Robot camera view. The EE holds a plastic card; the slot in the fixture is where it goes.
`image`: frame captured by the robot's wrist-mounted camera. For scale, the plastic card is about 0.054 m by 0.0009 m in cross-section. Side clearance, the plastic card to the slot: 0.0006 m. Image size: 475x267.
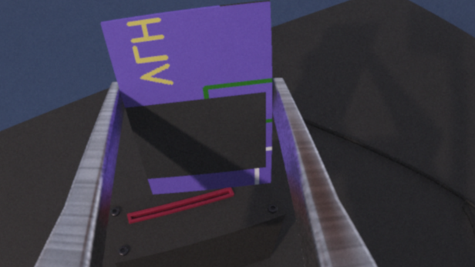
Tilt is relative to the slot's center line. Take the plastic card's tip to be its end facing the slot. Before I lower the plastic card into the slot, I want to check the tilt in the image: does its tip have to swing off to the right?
No
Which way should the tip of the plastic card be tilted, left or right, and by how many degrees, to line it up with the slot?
Left, 5.7 degrees
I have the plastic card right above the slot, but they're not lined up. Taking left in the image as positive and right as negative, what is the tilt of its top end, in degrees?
5.7°
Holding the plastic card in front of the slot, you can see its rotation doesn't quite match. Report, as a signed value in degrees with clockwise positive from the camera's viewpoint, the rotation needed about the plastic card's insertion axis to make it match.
-16.2 degrees
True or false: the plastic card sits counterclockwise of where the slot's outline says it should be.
False.
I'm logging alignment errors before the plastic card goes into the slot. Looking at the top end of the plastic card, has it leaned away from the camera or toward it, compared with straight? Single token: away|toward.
away
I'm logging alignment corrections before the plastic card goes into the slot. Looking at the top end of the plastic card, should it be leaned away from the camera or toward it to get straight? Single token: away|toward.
toward
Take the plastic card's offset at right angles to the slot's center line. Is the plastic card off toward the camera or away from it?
toward
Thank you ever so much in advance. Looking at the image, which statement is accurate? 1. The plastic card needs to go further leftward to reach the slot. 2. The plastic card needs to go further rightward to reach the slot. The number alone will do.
1
